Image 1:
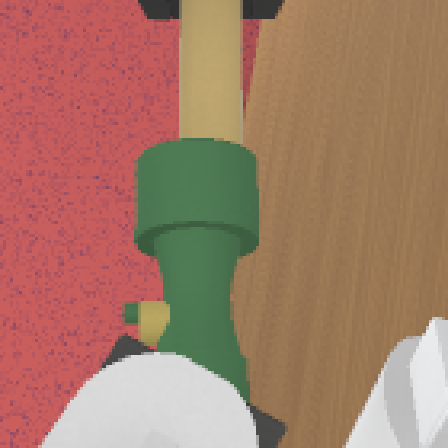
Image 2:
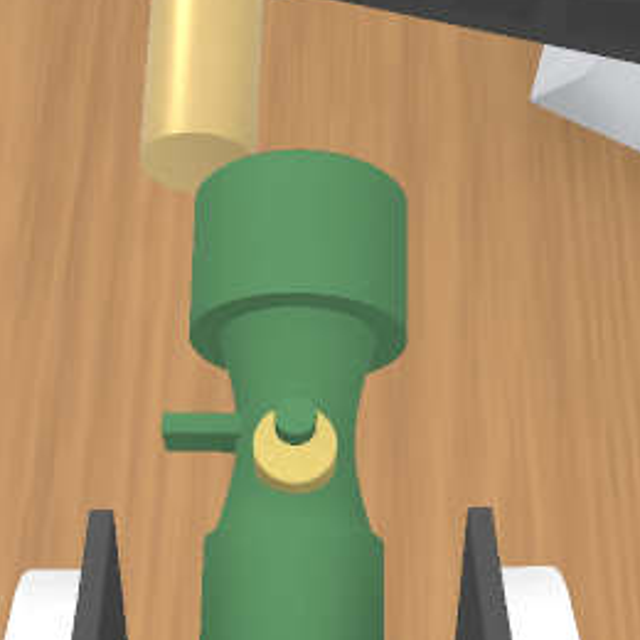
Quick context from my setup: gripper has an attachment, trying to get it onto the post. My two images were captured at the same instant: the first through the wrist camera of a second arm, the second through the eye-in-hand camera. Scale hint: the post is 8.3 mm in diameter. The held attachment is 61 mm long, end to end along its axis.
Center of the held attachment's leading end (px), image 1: (197, 162)
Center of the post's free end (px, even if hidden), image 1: (210, 157)
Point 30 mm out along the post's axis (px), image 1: (210, 383)
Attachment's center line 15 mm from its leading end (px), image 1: (197, 279)
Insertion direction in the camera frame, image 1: [0.01, -0.97, 0.26]
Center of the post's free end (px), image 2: (197, 163)
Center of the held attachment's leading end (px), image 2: (301, 203)
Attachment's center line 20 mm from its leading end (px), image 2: (295, 472)
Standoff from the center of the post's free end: 4.0 mm
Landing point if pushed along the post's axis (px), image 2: (302, 152)
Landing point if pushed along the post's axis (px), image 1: (197, 132)
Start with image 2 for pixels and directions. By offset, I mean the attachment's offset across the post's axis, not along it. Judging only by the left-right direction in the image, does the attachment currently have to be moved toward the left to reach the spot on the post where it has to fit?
Yes
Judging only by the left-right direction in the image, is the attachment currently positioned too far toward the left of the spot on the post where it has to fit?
No
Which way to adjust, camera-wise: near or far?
Far.
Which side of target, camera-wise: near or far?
Near.
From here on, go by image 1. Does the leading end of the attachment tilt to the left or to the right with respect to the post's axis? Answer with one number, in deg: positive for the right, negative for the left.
-0.5
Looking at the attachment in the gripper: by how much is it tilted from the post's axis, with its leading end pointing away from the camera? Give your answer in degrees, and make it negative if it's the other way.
0.9
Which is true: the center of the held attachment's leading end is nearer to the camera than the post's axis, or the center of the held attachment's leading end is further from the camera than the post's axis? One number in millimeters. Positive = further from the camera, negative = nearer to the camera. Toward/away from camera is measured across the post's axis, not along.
-7.7
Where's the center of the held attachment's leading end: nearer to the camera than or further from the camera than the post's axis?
Nearer
